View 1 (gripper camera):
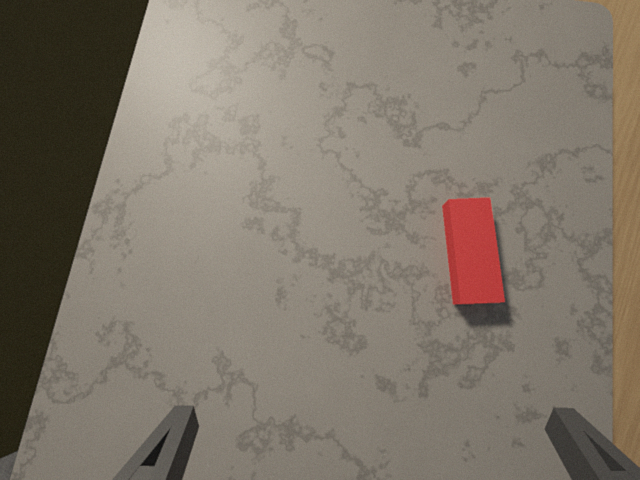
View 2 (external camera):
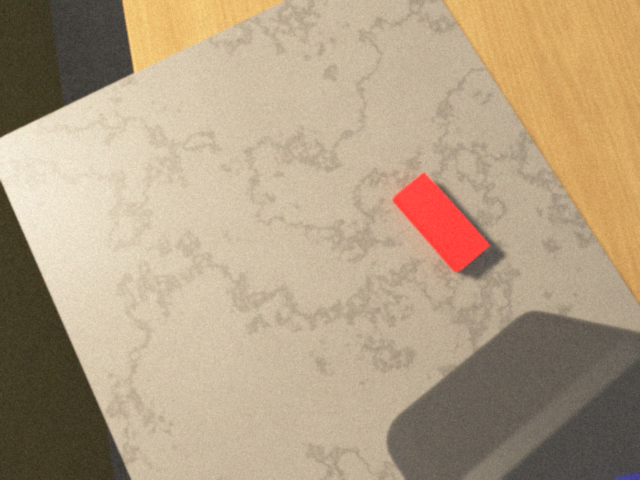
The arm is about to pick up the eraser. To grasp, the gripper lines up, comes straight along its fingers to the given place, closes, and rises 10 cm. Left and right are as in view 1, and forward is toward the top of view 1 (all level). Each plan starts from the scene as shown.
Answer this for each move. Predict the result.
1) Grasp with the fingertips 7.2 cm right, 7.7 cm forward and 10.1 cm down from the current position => The fingers miss it, and close on air.
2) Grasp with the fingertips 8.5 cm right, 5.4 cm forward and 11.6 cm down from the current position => It's held firmly, and lifts cleanly.
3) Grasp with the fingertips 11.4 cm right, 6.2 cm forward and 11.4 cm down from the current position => A finger hits the eraser on the way in.
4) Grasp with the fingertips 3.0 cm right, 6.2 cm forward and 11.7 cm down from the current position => A finger hits the eraser on the way in.
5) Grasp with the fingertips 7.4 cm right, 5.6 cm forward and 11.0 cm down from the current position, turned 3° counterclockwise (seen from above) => It's held firmly, and lifts cleanly.
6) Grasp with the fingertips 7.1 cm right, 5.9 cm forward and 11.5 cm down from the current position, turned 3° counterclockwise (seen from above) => It's held firmly, and lifts cleanly.
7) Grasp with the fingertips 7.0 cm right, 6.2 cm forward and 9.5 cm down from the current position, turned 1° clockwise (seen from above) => The fingers miss it, and close on air.
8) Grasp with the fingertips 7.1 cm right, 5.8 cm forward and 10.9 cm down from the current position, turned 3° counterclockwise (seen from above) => It's held firmly, and lifts cleanly.
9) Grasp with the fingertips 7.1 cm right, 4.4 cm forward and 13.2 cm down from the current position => A finger hits the table on the way in.
